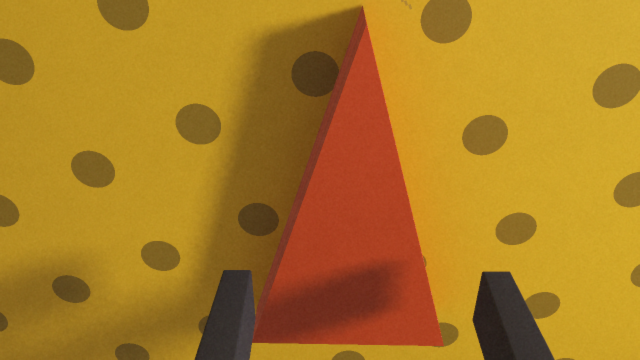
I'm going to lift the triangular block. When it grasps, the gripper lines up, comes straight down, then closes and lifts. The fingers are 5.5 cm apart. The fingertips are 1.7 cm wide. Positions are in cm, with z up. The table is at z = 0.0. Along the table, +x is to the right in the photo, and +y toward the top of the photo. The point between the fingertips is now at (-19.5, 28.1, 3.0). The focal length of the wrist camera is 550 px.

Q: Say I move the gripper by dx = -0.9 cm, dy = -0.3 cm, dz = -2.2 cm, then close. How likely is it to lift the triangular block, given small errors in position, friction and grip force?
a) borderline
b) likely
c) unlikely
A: a

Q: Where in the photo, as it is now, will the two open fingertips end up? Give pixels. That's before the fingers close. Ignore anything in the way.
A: (230, 247) and (424, 247)

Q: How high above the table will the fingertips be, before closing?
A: 0.7 cm
